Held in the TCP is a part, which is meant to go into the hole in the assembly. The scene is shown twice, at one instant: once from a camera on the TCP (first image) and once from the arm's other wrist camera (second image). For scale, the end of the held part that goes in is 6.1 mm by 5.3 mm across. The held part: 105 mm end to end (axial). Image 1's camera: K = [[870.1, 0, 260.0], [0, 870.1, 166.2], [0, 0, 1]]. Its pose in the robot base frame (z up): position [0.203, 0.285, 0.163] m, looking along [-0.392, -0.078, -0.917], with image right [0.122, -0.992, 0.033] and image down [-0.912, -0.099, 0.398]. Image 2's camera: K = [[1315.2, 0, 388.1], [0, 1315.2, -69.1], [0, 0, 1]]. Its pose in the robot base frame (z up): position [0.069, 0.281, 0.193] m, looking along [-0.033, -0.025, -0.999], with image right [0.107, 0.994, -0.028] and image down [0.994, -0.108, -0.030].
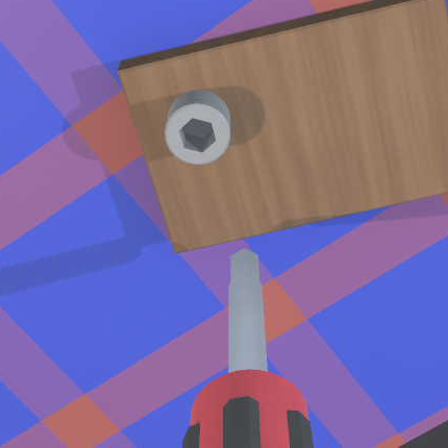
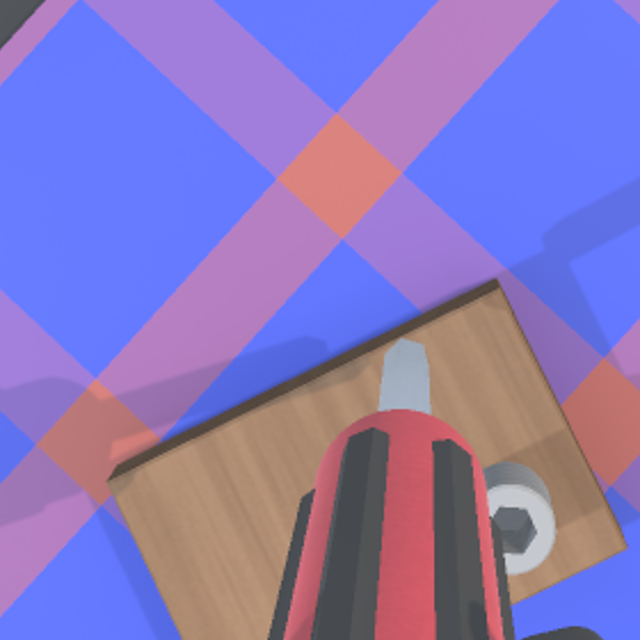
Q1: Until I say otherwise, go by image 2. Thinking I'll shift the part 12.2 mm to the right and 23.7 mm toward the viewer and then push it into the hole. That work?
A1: No. That move goes the wrong way. Roll the part 12.1° anticlockwise, as seen from its tail end. Move the part 12.2 mm to the right and 23.7 mm away from the viewer. Then guide it straight in.
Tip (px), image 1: (244,261)
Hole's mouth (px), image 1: (197,135)
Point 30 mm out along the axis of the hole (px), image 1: (190,208)
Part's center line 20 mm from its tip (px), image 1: (246,319)
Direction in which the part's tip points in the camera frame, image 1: [-0.03, -0.40, 0.92]
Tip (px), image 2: (406,359)
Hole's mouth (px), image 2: (511,530)
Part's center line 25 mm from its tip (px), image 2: (403,425)
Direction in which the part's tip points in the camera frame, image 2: [0.03, 0.03, 1.00]
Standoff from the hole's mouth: 1.5 mm
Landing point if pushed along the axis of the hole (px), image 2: (407,356)
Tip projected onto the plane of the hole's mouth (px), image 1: (244,257)
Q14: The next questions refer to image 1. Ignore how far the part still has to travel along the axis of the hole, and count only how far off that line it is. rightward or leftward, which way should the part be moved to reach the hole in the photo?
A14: leftward
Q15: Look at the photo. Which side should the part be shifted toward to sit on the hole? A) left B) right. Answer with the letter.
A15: A
